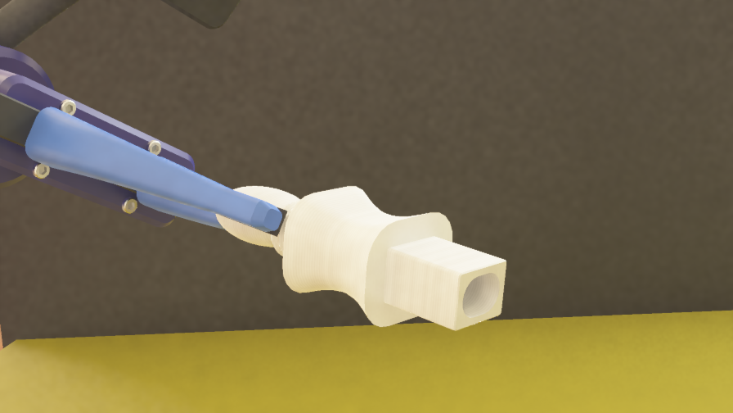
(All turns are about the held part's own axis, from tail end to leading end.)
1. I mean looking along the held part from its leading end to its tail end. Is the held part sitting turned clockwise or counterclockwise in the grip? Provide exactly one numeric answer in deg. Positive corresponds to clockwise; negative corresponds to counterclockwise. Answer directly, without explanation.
-26.8

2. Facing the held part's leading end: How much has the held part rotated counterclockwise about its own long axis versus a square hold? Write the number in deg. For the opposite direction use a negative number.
26.8

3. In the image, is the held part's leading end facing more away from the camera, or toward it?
Toward

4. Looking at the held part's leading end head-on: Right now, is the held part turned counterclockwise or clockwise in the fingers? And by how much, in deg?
Counterclockwise, 26.8°

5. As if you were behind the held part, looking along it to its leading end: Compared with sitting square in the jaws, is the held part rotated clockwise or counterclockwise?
Clockwise
